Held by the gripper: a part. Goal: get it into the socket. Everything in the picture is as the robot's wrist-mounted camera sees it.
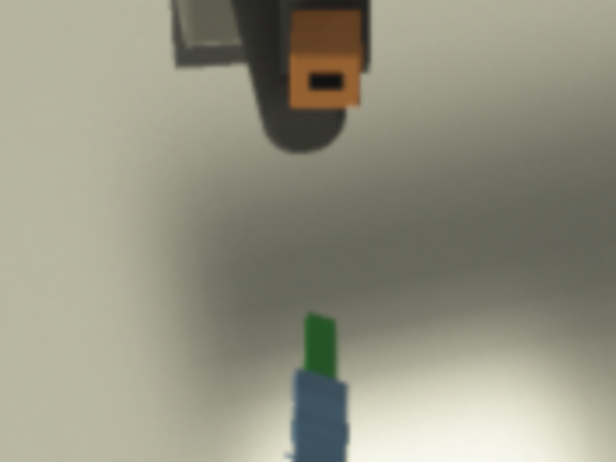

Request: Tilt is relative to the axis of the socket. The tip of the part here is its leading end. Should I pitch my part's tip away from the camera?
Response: Yes.
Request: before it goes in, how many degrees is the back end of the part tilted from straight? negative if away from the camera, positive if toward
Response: -2°
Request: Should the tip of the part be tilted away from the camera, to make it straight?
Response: Yes
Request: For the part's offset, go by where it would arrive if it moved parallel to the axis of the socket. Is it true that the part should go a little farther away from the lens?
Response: No
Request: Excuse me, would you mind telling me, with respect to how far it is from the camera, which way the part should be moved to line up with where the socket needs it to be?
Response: Nearer the camera
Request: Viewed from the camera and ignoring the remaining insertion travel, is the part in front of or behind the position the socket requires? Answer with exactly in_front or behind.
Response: behind
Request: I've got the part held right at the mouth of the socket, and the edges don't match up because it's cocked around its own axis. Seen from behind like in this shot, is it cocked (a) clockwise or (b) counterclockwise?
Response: a
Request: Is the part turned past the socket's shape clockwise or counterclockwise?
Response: clockwise
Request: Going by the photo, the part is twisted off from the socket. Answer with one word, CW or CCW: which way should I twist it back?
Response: CCW
